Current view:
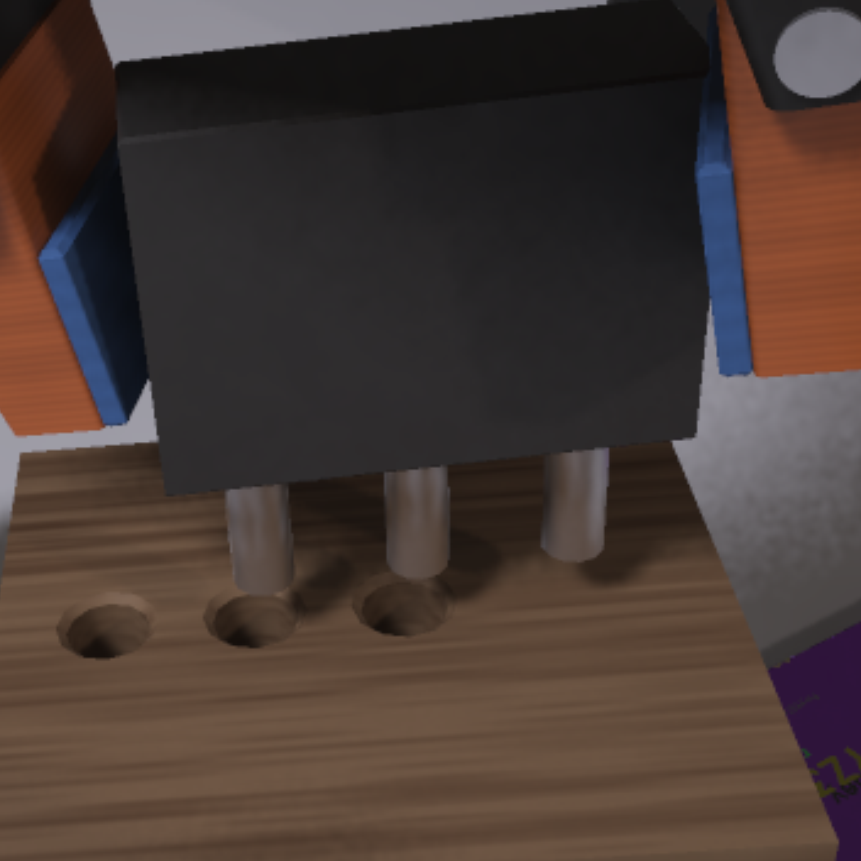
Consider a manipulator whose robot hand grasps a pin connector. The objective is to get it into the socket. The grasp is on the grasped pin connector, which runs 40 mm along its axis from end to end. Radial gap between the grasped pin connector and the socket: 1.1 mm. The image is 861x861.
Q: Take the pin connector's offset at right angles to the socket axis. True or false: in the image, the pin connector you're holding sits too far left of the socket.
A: False
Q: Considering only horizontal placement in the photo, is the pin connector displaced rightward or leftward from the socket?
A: It's displaced rightward.
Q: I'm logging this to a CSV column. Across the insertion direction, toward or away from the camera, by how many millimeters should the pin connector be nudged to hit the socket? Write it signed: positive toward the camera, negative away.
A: -0.9
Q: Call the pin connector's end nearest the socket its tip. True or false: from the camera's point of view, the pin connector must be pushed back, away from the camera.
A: True
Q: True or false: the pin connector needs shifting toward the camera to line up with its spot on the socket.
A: False
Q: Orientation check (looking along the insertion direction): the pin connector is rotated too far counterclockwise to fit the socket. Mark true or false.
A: True
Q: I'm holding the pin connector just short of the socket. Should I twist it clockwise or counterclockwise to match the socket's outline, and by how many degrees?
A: Clockwise, 2.9 degrees.
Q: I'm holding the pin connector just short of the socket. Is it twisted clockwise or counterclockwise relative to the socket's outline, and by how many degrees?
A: Counterclockwise, 2.9 degrees.
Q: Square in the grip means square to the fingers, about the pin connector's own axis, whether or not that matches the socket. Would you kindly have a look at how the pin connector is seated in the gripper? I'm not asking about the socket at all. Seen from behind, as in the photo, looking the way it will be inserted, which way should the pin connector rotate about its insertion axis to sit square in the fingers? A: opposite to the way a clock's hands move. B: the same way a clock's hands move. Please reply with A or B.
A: B
